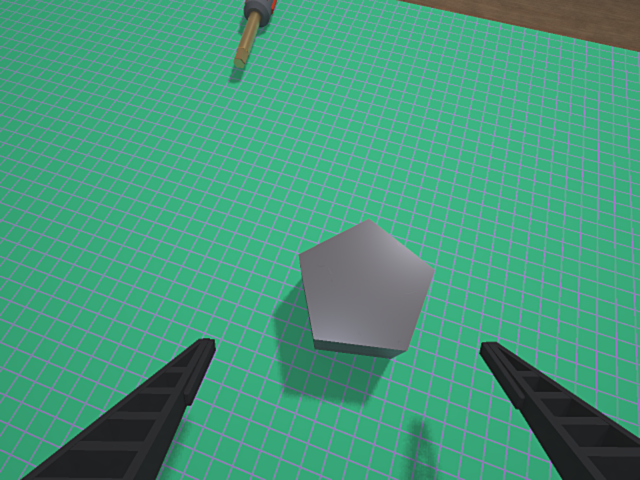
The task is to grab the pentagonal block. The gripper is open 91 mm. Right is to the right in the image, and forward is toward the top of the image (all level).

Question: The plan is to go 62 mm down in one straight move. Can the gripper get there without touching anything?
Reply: No.
